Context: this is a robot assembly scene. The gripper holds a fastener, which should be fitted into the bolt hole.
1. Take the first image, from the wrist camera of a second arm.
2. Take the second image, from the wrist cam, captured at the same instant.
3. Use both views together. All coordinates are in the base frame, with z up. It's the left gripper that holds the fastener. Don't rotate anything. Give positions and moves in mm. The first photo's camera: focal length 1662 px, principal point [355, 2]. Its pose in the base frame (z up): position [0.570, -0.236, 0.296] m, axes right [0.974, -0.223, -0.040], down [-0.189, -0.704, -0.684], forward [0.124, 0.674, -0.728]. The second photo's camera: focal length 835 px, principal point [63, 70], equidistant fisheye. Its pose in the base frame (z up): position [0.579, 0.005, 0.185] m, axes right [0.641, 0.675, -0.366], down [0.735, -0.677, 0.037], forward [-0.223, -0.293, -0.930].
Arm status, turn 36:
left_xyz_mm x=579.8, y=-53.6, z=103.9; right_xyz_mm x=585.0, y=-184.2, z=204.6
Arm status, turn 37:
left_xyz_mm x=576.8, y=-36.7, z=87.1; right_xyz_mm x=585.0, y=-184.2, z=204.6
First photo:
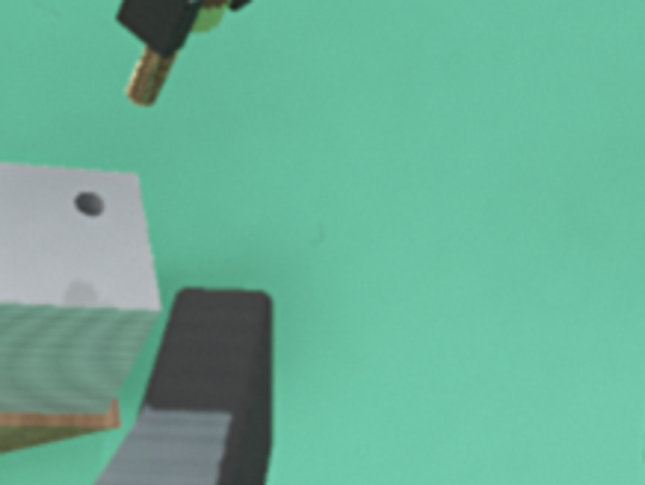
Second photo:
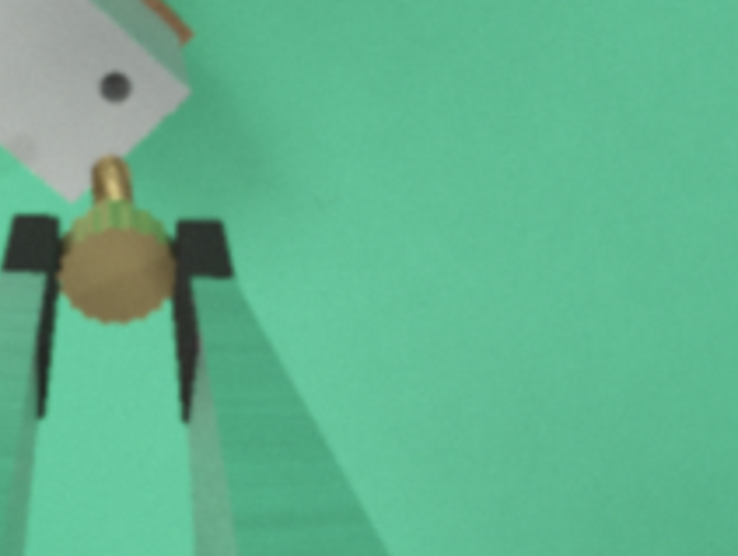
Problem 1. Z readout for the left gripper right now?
87.1 mm
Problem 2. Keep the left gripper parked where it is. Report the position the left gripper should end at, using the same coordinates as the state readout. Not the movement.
x=576.8, y=-36.7, z=87.1
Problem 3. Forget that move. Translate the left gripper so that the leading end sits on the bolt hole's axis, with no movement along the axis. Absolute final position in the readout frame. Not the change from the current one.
x=576.9, y=-35.7, z=87.0
